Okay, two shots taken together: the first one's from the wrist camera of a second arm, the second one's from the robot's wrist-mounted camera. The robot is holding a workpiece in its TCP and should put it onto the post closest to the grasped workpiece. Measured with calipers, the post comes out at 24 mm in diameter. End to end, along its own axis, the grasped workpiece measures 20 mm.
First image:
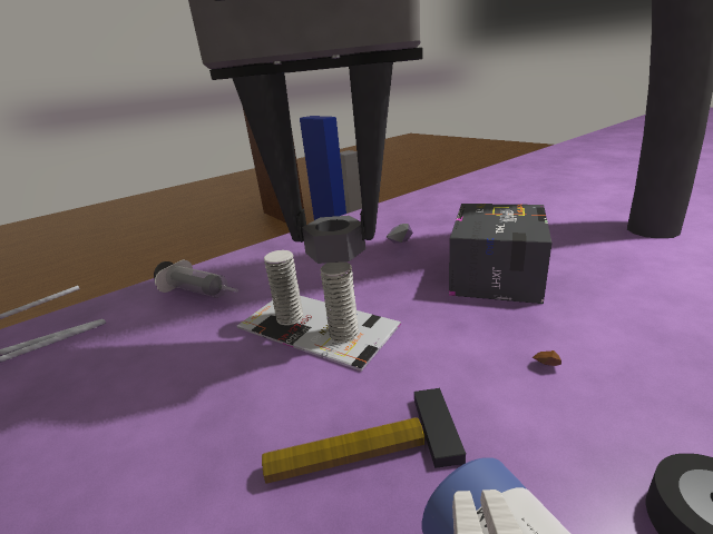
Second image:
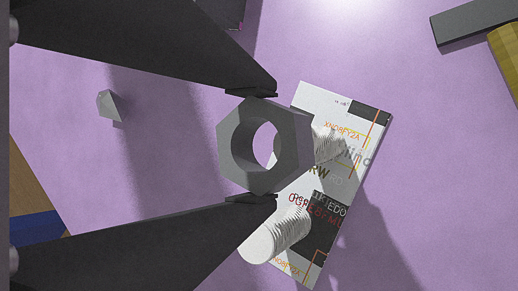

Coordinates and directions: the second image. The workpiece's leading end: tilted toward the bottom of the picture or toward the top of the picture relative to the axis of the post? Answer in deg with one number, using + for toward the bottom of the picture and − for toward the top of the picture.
0

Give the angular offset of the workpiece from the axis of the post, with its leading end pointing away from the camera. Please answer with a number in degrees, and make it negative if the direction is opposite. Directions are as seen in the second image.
0

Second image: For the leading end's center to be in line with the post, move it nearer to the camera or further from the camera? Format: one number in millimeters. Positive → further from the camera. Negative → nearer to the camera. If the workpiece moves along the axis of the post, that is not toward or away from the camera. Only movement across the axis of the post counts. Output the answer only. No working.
-5
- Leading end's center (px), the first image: (335, 251)
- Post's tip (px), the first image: (335, 267)
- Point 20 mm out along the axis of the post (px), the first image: (332, 242)
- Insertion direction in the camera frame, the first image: [0.09, 0.89, 0.44]
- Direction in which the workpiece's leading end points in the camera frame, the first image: [0.09, 0.90, 0.44]
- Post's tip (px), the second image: (293, 145)
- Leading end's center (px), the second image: (275, 145)
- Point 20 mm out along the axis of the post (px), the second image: (276, 145)
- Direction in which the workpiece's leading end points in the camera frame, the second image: [0.47, 0.00, 0.89]
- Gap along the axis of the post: 10 mm
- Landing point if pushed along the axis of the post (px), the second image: (283, 145)
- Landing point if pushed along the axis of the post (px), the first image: (337, 264)
